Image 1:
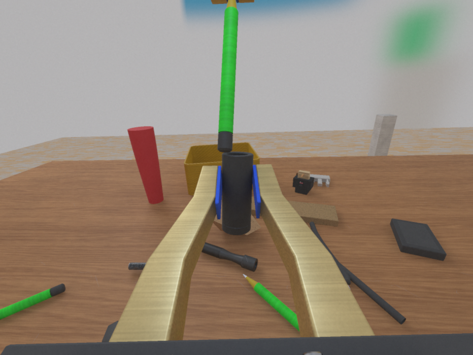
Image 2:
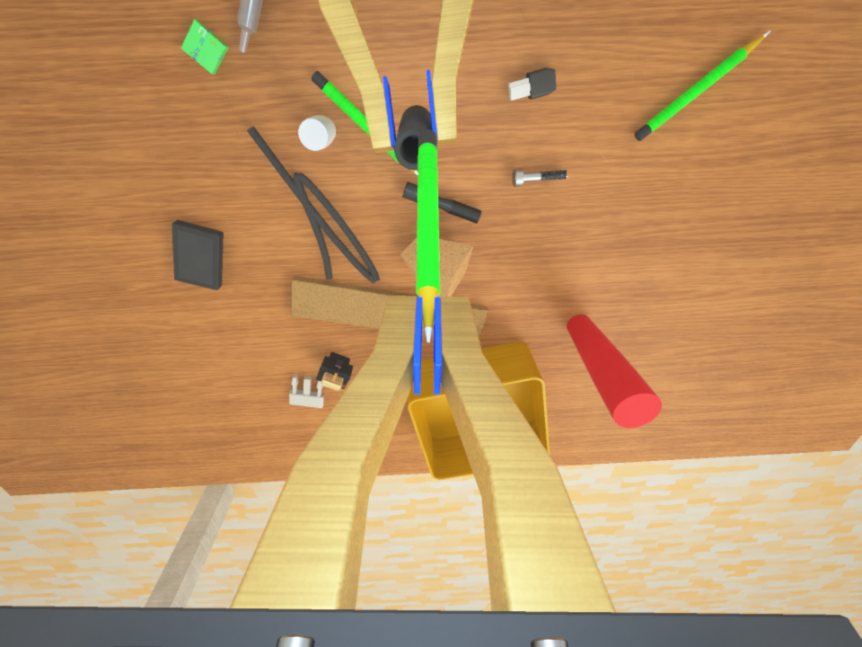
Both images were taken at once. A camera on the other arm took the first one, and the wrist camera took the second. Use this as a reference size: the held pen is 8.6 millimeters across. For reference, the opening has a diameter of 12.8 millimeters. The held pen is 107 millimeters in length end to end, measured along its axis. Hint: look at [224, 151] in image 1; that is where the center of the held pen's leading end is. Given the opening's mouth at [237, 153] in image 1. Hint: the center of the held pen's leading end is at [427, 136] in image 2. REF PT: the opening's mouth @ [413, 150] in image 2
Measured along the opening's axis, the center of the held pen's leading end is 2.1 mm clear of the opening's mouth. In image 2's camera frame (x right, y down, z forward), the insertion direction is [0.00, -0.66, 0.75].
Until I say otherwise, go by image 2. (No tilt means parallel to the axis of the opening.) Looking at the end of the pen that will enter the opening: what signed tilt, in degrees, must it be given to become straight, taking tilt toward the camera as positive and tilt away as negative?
-20.3°

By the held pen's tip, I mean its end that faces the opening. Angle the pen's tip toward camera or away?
away

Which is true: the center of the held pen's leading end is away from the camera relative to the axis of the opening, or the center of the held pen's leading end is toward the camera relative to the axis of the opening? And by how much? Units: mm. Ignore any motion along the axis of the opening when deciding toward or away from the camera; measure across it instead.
toward, 7.6 mm

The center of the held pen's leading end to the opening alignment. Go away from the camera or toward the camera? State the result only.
away

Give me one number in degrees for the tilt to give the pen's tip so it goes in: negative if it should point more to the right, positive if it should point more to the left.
-2.8°

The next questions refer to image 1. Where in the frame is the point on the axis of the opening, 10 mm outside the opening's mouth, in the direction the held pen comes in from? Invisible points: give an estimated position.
[238, 136]

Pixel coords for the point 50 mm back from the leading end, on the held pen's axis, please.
[228, 69]

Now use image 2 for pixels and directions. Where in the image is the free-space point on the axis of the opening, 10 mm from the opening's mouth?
[412, 157]

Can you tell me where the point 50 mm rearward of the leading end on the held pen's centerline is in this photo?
[427, 215]

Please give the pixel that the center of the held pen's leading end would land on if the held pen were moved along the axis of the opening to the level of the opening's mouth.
[427, 135]

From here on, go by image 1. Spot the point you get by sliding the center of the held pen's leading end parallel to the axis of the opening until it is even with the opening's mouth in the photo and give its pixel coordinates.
[224, 154]

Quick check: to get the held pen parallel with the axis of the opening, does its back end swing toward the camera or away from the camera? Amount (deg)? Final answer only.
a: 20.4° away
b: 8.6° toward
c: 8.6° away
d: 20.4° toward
d

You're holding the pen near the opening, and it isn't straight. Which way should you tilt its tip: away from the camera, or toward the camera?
away

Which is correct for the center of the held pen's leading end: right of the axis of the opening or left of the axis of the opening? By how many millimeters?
left, 7.7 mm

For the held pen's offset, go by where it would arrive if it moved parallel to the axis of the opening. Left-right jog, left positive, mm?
-7.7 mm

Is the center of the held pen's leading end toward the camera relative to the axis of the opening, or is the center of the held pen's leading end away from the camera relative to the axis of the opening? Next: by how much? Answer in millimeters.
toward, 6.0 mm
